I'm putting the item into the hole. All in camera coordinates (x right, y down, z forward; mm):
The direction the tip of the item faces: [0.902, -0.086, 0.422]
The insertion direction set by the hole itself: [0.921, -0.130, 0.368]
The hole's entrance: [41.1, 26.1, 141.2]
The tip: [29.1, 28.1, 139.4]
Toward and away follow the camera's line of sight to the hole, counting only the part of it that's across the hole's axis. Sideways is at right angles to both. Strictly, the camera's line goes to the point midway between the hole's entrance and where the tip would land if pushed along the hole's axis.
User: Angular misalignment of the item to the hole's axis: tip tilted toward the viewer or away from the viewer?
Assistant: Away
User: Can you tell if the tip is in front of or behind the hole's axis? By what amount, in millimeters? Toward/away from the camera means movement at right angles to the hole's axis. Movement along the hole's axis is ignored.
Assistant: Behind, 2.7 mm
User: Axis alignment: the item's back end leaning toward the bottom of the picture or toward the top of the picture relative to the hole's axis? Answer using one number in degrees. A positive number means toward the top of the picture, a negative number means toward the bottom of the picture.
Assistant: 1
